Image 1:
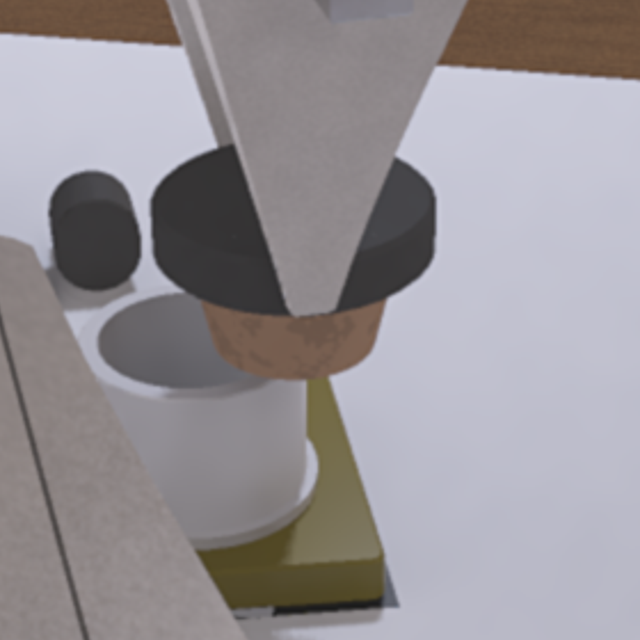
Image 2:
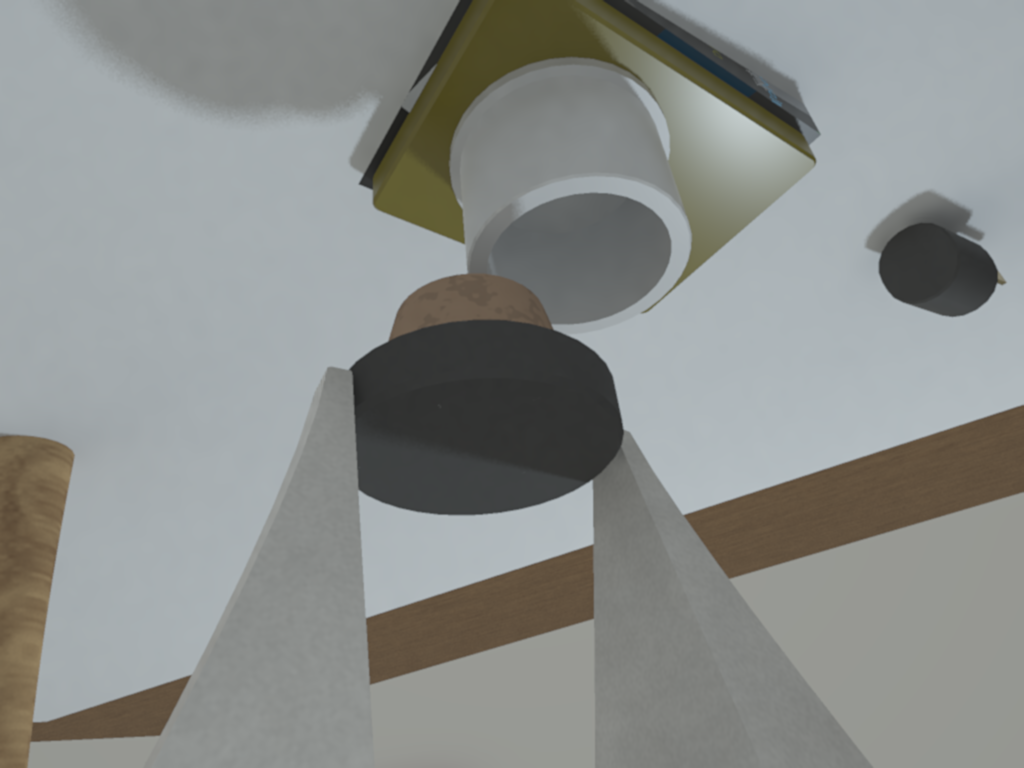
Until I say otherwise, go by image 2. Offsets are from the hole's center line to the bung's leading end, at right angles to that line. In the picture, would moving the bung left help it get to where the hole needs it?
No

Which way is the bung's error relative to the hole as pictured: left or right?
Left

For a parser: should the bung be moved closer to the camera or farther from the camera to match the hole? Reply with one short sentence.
It should be moved closer to the camera.

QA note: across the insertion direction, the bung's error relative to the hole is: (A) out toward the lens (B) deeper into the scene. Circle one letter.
B

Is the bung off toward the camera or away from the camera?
away from the camera
